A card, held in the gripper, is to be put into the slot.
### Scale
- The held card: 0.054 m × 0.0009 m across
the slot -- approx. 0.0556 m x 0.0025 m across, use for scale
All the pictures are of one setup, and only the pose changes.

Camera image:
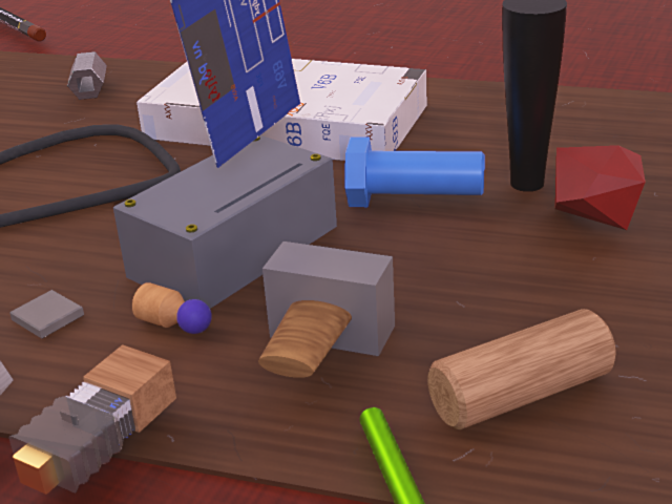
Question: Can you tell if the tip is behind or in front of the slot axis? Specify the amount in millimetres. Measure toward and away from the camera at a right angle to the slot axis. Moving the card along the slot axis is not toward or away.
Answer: in front, 4 mm
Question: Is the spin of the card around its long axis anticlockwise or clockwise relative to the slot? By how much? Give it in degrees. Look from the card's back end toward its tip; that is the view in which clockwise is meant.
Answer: 0°
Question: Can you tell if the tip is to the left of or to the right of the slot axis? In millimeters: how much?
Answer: right, 2 mm
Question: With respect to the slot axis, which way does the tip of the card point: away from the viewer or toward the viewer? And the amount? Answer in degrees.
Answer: away, 8°
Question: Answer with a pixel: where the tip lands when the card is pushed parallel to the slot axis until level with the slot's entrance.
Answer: (266, 190)
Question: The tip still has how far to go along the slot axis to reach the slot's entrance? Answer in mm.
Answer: 27 mm

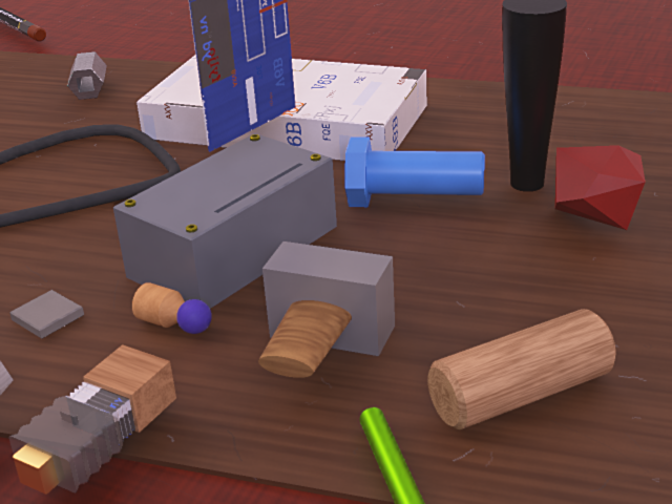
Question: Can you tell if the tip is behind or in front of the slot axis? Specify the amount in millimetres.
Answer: 0 mm
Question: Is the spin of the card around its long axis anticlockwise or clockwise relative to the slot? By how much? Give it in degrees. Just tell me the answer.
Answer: 0°
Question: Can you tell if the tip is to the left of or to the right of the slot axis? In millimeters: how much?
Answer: 0 mm
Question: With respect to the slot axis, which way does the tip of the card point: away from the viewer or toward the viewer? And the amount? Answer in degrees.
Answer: 0°
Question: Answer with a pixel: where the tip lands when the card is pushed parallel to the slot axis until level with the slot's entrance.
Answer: (260, 187)
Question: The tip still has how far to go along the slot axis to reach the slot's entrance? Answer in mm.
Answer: 29 mm

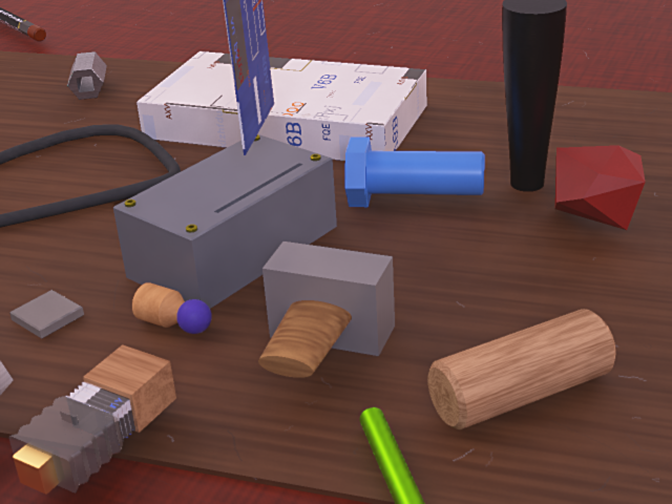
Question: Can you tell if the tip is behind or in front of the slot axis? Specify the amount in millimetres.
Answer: 0 mm
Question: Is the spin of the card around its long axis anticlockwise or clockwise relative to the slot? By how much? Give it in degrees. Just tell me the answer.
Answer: anticlockwise, 30°
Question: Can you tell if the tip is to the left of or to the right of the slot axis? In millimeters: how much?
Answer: right, 3 mm
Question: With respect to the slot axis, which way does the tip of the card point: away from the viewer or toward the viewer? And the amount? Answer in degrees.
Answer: toward, 1°
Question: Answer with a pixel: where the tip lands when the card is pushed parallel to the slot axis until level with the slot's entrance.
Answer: (265, 186)
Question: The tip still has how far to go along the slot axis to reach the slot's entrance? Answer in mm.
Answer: 28 mm

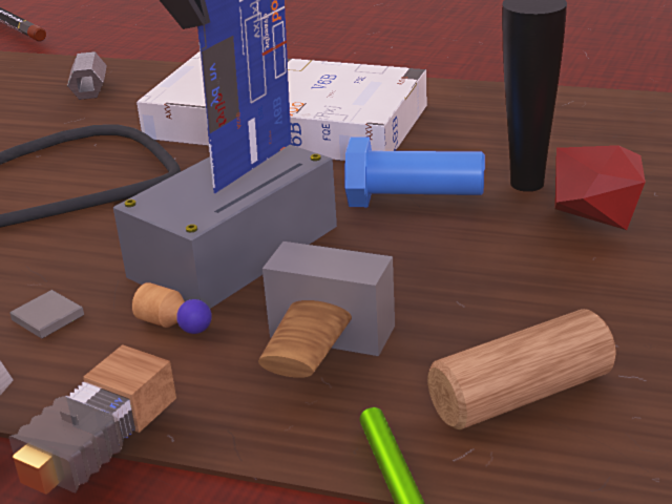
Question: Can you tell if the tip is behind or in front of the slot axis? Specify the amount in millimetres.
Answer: in front, 3 mm
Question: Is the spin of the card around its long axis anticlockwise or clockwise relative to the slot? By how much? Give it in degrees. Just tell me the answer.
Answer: anticlockwise, 5°
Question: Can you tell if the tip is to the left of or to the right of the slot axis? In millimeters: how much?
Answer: left, 2 mm
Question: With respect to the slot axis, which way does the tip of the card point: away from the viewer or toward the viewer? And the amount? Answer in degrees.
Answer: away, 2°
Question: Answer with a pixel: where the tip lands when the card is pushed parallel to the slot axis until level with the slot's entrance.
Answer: (256, 190)
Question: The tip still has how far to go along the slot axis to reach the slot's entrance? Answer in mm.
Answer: 11 mm

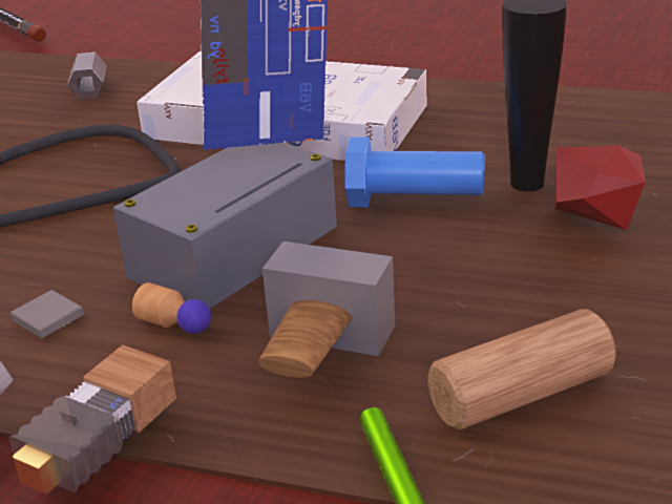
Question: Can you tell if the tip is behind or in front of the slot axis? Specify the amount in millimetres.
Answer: in front, 4 mm
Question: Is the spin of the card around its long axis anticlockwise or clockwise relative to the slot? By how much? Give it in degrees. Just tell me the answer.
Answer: clockwise, 30°
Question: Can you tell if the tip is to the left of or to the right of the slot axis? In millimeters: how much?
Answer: right, 4 mm
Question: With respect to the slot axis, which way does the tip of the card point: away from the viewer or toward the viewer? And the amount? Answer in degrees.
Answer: toward, 6°
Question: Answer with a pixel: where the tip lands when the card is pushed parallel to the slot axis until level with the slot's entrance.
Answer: (269, 190)
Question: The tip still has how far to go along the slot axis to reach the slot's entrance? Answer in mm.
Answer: 23 mm
